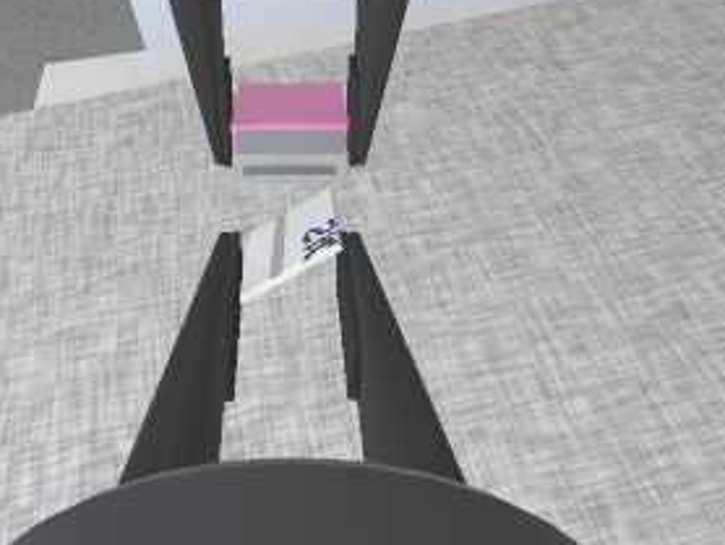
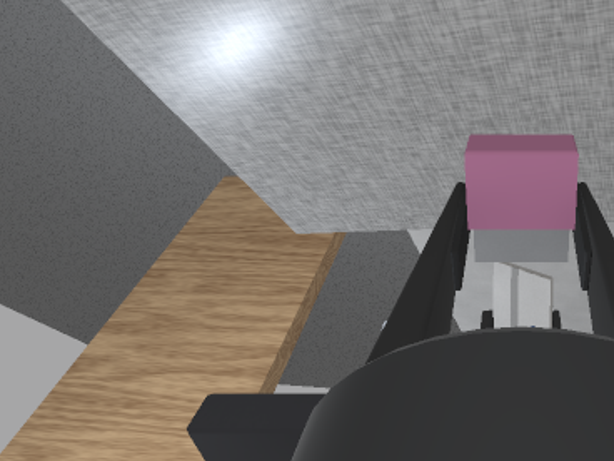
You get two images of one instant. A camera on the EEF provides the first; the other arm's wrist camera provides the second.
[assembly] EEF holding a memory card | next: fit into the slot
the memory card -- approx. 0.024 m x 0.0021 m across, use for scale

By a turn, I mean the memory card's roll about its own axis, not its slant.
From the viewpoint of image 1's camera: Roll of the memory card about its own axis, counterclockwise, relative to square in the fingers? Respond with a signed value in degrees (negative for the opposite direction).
30
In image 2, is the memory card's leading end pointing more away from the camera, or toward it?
Toward
